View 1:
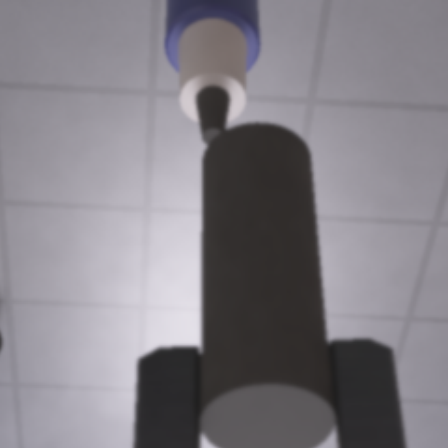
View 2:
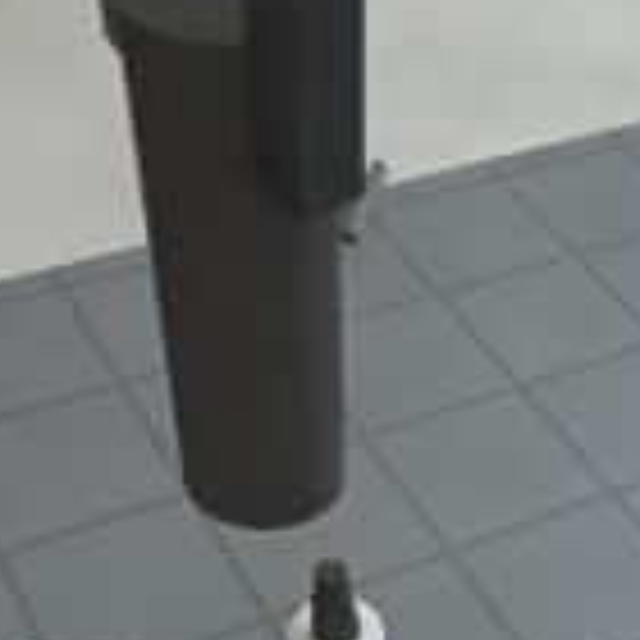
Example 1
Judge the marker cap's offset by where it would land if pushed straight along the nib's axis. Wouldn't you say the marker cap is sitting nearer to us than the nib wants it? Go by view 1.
Yes

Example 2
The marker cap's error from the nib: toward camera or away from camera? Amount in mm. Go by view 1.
Toward camera, 3 mm.

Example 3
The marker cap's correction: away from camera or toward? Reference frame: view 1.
Away from the camera.

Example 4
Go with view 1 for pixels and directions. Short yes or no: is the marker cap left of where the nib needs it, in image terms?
No

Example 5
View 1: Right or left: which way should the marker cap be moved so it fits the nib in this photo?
left

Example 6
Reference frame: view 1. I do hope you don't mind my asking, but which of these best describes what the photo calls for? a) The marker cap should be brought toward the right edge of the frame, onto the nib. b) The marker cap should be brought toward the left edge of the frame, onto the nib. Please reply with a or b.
b

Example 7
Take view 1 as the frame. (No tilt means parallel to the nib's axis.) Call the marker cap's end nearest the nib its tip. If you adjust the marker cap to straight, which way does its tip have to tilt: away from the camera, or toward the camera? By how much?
Away from the camera, 3 degrees

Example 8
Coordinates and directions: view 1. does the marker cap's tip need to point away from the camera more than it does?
yes
